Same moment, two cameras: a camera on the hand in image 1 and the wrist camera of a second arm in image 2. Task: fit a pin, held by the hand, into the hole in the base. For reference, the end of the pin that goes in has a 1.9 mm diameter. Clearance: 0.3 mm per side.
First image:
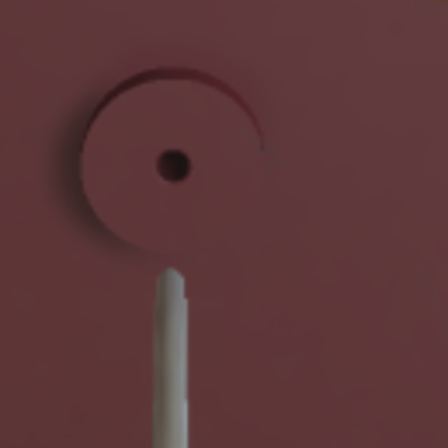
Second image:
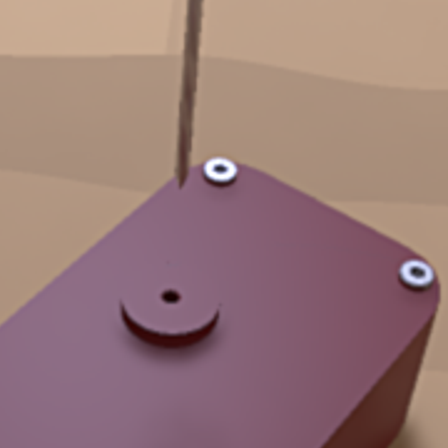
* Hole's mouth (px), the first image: (172, 167)
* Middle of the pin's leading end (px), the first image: (170, 268)
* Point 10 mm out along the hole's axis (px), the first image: (173, 212)
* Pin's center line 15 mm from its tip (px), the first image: (170, 360)
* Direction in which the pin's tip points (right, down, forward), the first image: [0.00, -0.26, 0.97]
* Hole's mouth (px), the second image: (170, 296)
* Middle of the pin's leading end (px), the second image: (180, 188)
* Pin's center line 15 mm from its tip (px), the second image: (187, 96)
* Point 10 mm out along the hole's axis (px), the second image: (174, 244)
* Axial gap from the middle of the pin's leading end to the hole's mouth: 20.3 mm
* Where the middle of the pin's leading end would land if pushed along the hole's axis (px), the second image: (171, 298)
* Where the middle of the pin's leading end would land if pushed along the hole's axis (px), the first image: (170, 169)
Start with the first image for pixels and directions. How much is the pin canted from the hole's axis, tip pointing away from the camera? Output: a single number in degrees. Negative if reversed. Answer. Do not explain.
0
